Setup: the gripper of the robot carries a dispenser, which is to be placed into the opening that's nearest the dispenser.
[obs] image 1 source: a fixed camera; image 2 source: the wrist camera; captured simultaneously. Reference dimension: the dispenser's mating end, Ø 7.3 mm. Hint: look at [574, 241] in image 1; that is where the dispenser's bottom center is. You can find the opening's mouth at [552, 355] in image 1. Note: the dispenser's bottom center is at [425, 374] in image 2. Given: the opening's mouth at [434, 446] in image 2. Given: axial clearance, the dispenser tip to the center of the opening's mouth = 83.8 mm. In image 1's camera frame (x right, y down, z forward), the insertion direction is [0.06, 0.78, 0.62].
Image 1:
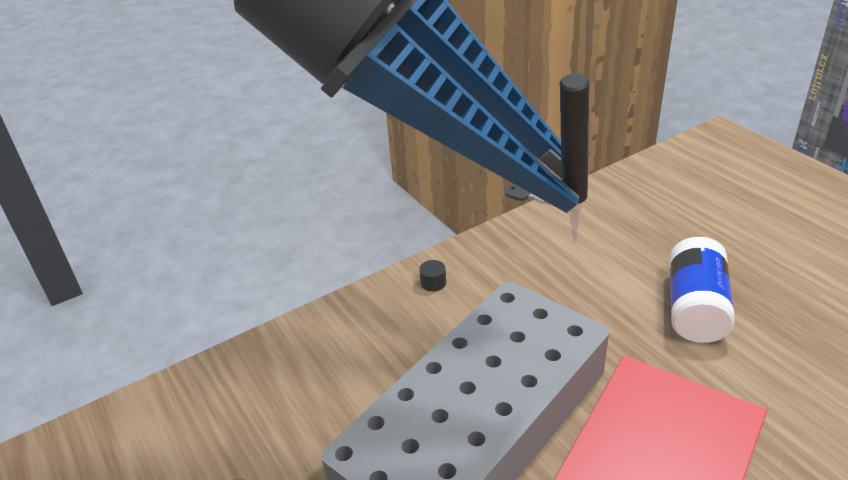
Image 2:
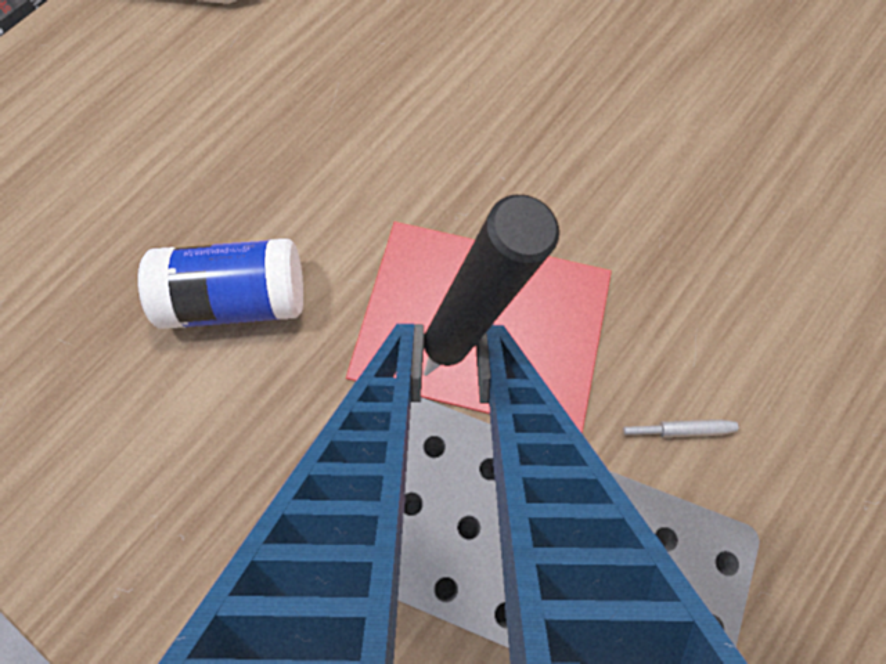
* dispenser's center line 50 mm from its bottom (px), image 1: [574, 168]
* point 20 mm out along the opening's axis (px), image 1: [554, 330]
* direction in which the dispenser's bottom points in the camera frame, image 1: [0.15, 0.67, 0.72]
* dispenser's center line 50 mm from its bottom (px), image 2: [460, 321]
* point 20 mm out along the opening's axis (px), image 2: [434, 437]
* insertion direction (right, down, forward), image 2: [-0.01, 0.34, 0.94]
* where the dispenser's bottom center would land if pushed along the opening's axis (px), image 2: [428, 430]
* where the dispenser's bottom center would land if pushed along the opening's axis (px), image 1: [565, 354]
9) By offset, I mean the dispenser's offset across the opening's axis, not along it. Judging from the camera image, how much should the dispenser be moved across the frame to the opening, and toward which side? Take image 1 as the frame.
7 mm toward the left
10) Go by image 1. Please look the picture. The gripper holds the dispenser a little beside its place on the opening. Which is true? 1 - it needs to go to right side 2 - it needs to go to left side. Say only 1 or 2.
2
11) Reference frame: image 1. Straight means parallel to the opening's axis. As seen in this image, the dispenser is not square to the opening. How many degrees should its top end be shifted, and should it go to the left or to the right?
3 degrees, to the right
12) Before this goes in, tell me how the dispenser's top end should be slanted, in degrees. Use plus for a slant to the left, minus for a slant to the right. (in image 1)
-3°
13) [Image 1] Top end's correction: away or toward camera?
away
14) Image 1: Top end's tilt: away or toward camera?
toward
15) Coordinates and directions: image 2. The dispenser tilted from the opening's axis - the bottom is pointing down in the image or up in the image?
up
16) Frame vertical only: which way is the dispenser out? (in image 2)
Toward the top
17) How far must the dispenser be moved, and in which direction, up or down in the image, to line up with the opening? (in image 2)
7 mm down
